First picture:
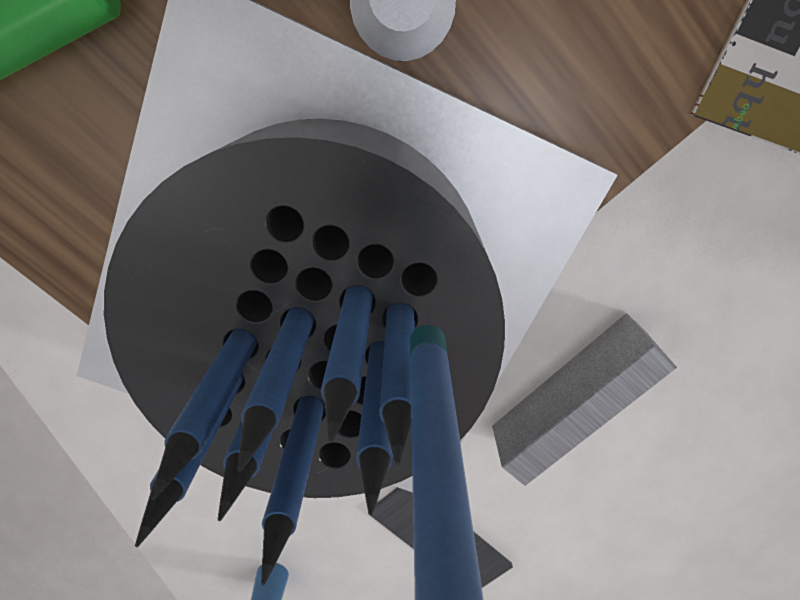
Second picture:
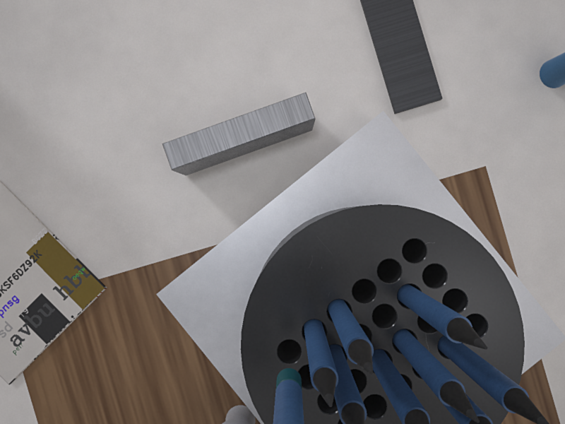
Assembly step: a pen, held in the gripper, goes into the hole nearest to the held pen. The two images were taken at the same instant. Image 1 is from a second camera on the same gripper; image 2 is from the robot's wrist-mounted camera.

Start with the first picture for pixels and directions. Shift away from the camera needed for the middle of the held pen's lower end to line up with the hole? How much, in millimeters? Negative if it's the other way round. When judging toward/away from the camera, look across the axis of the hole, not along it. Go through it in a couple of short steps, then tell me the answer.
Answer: The first picture: leading end at (427, 339), hole at (419, 280)
The second picture: leading end at (288, 379), hole at (289, 351)
Let g be the gap along the axis, d the offset away from the first picture's camera, and s the offset to the right in the first picture
s ≈ 1.2 mm
In the first picture it looks 16.0 mm out along the axis: 0.36 g + 0.93 d - 0.01 s = 16.0
In the second picture it looks 10.1 mm out along the axis: 0.32 g - 0.87 d - 0.37 s = 10.1
Solving: g = 38.9 mm, d = 2.2 mm
Answer: -2.2
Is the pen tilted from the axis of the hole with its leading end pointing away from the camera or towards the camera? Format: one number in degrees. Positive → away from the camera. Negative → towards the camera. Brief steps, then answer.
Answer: If it were straight, the pen would be seen about 27° from end-on
It's seen about 26° from end-on
Its tail end leans 27 - 26 = 1° towards the camera, so its leading end points away from the camera
Answer: 1
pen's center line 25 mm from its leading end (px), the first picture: (431, 387)
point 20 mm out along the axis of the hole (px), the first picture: (420, 303)
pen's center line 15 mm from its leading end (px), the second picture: (288, 396)
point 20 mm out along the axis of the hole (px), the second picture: (289, 367)
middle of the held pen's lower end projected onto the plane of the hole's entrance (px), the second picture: (288, 346)
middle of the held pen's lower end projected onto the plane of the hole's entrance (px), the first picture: (423, 286)
